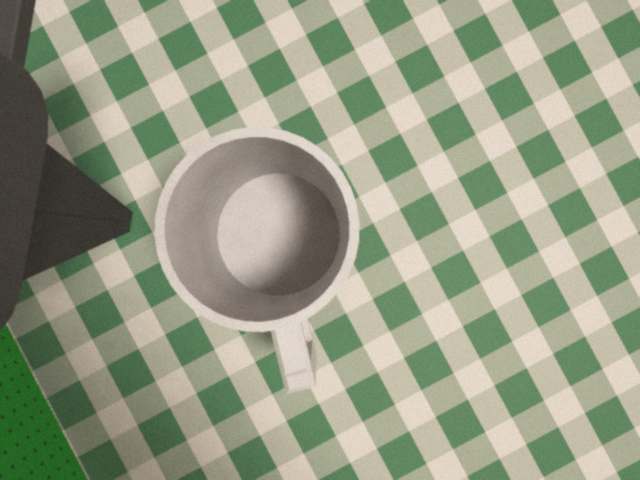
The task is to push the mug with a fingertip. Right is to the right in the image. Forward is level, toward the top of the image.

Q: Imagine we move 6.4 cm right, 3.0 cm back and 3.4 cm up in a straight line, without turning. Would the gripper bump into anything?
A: Yes.
